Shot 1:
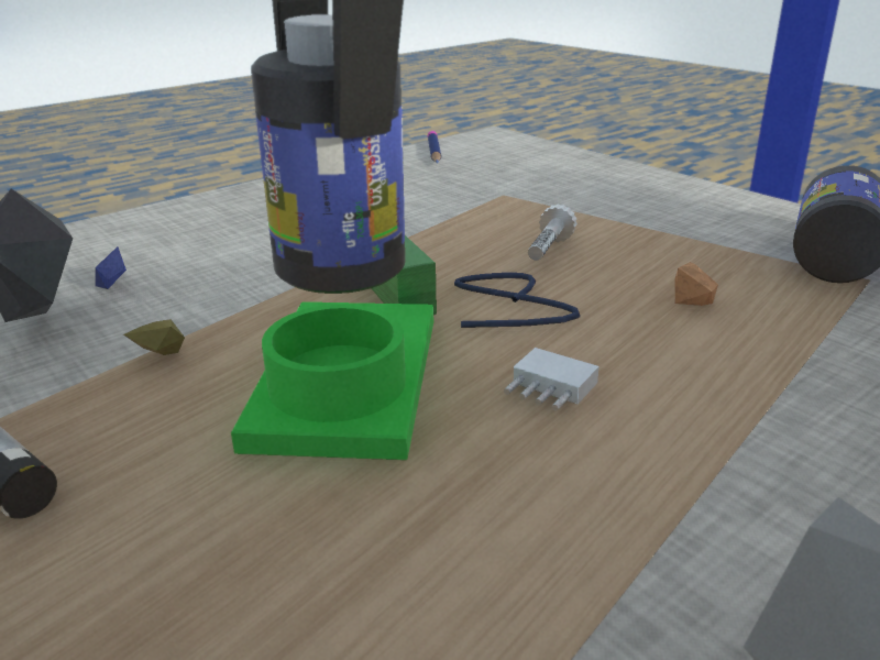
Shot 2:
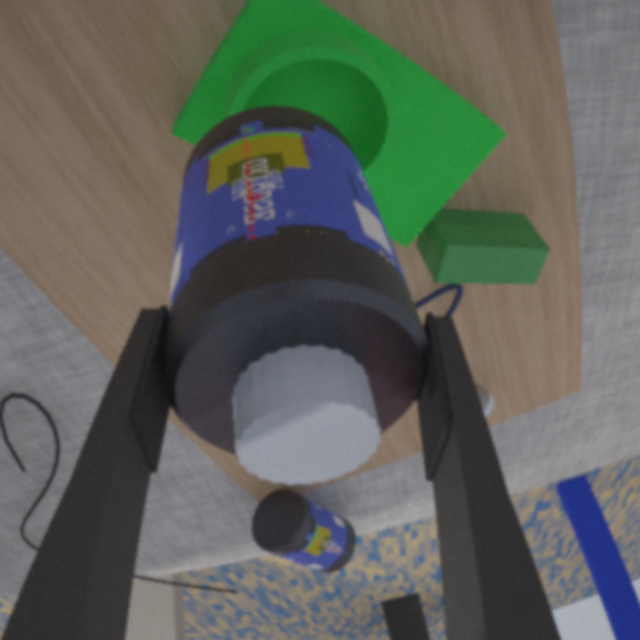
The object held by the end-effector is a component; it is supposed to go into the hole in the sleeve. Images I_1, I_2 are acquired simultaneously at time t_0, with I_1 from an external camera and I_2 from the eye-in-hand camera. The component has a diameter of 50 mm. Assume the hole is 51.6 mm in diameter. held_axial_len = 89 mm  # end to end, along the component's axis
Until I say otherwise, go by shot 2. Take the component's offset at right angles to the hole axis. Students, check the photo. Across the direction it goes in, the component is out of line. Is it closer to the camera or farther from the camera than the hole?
Closer
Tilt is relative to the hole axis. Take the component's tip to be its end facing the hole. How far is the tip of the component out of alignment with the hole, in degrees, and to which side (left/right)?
2 degrees, right
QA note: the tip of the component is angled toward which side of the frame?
Right
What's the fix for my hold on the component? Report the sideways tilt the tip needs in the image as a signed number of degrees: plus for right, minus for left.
-2°
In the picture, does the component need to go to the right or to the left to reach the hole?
It needs to go to the right.
